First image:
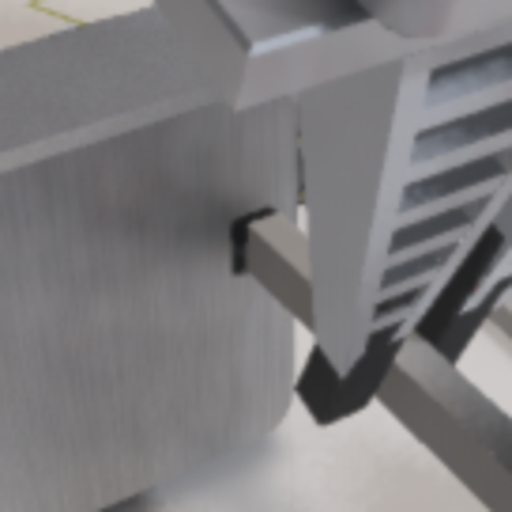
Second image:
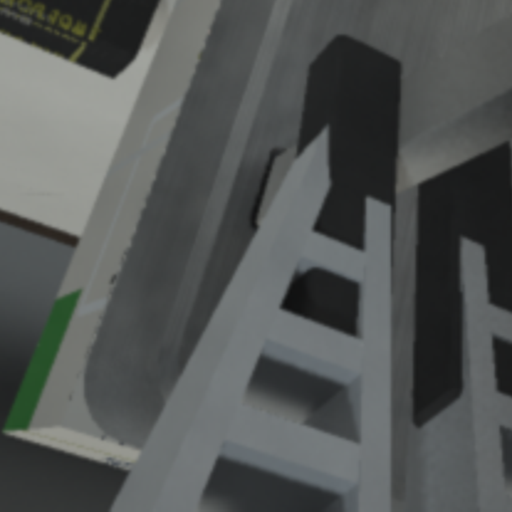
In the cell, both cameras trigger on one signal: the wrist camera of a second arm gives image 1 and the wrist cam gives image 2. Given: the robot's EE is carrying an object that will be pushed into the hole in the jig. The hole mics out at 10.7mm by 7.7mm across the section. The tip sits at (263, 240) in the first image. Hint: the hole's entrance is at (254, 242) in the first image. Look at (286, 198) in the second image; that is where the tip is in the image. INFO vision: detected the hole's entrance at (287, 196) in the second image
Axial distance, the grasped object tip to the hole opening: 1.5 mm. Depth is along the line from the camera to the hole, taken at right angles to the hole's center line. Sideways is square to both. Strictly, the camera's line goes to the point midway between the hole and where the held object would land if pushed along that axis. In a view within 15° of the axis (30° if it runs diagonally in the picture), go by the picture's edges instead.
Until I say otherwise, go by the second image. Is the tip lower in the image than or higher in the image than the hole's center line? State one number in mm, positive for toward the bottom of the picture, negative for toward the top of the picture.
0
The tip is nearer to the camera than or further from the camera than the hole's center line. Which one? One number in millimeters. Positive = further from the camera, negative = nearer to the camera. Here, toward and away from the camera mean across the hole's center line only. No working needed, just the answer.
-1
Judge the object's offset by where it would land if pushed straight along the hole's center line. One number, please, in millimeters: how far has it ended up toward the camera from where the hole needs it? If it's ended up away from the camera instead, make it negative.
+1 mm
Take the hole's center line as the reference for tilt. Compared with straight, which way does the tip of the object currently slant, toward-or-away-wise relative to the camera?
Toward the camera
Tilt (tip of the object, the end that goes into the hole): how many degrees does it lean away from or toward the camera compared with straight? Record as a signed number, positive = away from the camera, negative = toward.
-2°
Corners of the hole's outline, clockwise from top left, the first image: (232, 222), (274, 206), (274, 261), (234, 277)
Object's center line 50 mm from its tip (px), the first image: (478, 443)
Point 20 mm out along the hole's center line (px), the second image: (359, 166)
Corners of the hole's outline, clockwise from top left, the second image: (274, 147), (323, 168), (301, 247), (250, 227)
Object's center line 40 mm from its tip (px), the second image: (452, 108)
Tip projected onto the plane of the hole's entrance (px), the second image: (281, 200)
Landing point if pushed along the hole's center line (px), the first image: (257, 236)
